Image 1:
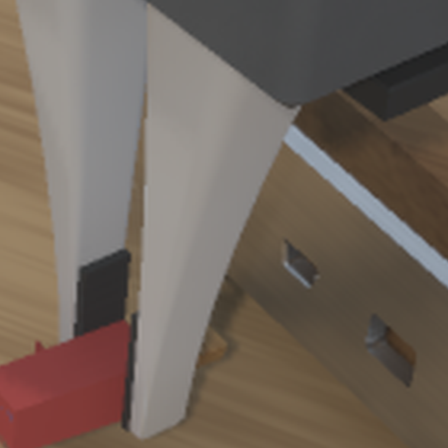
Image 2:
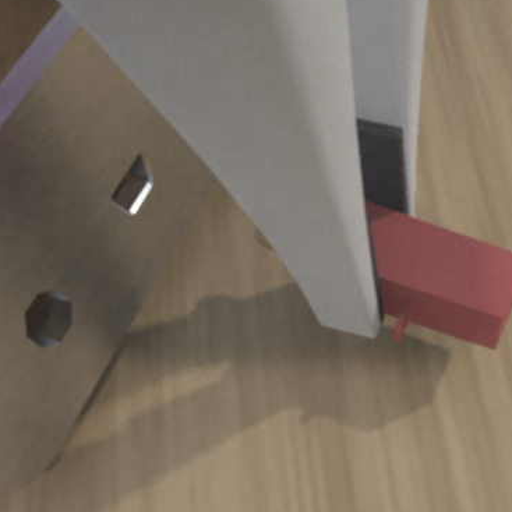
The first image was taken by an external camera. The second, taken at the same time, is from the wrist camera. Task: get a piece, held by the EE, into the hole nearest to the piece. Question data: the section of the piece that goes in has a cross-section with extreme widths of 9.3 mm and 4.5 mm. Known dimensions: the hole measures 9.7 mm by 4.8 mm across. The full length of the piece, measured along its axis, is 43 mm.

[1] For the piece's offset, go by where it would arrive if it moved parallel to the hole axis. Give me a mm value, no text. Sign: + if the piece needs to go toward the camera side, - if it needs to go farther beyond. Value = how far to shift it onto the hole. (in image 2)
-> 6.5
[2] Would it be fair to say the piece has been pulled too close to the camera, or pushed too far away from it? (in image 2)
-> pushed
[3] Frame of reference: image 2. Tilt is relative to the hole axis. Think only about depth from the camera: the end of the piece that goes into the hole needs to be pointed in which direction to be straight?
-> Toward the camera
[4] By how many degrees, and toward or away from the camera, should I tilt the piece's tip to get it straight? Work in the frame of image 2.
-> 2 degrees, toward the camera.
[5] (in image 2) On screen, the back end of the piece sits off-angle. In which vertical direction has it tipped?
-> Down
